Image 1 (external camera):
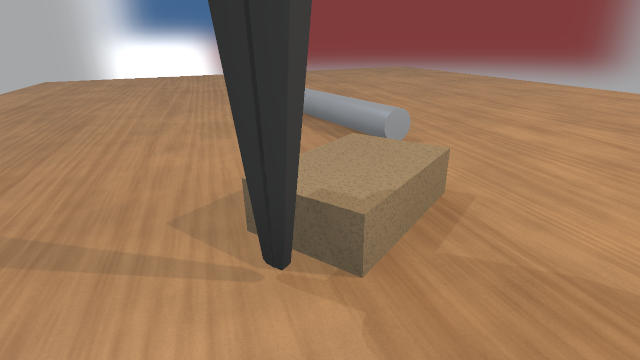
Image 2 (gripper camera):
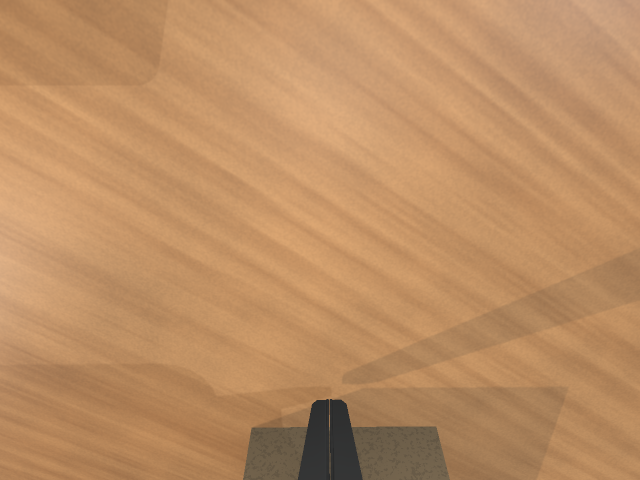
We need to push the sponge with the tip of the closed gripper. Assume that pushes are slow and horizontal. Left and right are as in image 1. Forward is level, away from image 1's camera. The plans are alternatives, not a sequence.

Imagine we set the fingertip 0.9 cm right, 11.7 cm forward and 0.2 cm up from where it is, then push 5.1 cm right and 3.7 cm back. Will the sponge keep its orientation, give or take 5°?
No

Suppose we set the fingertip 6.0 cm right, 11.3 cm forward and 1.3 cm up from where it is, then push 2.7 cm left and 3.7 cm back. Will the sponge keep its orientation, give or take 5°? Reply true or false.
false

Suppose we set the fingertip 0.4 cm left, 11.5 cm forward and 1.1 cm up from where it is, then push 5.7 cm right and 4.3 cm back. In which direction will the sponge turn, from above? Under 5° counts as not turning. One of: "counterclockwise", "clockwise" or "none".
clockwise

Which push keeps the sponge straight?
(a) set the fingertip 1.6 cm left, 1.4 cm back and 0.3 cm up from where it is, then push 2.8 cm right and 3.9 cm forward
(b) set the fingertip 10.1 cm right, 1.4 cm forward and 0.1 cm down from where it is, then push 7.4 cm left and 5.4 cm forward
(a)

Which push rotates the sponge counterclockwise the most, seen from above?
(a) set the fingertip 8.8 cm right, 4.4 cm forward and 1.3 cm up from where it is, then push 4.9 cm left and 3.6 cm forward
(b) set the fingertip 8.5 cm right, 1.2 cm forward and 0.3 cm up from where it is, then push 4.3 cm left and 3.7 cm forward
(a)

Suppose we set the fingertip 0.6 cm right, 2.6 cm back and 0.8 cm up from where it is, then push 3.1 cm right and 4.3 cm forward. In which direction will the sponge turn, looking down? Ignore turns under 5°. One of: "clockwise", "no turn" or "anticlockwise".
anticlockwise

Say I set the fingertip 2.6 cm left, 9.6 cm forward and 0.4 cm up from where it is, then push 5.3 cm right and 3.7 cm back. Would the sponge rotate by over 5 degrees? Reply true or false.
false

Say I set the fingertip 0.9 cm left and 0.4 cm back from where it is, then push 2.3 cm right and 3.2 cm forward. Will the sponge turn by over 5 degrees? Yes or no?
No

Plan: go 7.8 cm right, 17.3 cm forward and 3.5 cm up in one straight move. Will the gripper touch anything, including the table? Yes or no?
Yes

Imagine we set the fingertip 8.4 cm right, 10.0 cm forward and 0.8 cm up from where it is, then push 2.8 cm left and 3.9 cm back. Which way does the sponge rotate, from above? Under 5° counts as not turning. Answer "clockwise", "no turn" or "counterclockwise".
clockwise

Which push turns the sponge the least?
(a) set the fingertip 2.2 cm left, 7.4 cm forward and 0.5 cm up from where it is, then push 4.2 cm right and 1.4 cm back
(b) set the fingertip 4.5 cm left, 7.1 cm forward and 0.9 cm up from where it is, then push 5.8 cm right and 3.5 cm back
(a)

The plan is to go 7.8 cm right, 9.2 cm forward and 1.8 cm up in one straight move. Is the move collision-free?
No.

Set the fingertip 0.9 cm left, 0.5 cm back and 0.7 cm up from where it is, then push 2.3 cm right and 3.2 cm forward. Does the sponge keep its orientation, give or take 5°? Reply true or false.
true
